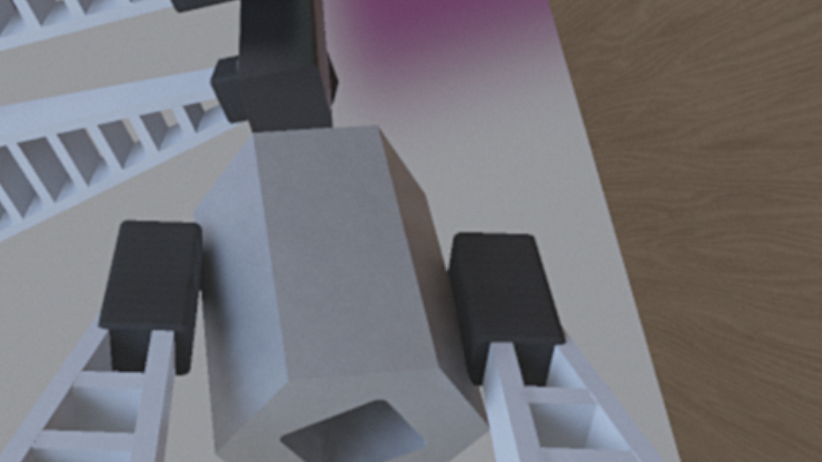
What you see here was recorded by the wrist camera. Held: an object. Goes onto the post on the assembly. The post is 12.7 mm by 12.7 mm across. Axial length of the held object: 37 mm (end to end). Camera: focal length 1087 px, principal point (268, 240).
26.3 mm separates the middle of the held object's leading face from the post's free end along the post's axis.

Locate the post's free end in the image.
(286, 106)

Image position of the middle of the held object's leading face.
(310, 201)

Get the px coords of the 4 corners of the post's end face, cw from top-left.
(235, 81), (318, 64), (334, 131), (256, 146)

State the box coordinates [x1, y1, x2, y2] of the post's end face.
[235, 64, 334, 146]

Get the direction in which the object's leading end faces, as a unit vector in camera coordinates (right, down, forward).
[-0.11, -0.76, 0.64]

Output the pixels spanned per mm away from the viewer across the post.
5.4

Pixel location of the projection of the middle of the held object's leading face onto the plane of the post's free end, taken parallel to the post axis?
(304, 90)

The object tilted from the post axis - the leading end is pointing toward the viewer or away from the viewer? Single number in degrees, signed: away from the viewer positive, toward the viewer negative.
-8

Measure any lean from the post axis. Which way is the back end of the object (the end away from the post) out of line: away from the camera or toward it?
Away from the camera

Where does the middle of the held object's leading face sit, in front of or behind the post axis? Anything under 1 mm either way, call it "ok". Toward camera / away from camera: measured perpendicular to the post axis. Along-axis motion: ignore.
in front

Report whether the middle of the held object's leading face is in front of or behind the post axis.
in front

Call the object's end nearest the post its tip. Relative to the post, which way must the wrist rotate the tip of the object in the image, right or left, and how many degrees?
Right, 6 degrees

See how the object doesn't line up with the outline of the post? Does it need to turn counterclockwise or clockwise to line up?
clockwise

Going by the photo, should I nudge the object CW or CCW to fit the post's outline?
Nudge it 16° CW.

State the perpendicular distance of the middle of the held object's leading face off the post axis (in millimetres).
4.1
